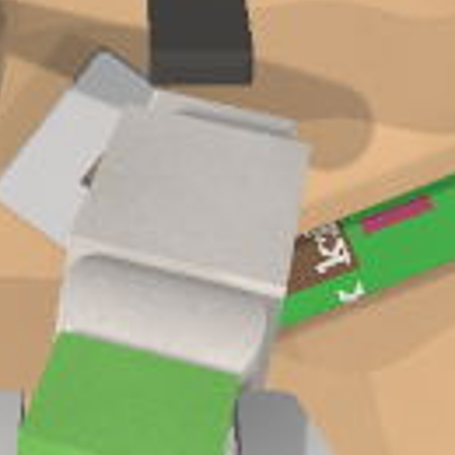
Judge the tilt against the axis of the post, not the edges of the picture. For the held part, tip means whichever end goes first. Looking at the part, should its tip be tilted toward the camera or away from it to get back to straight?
toward
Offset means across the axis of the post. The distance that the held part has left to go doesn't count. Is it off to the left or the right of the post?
right
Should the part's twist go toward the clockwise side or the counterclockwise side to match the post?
counterclockwise
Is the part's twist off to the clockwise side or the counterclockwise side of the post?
clockwise
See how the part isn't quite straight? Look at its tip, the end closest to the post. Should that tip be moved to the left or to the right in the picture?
Left
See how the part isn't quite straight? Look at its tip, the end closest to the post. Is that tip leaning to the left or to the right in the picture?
Right
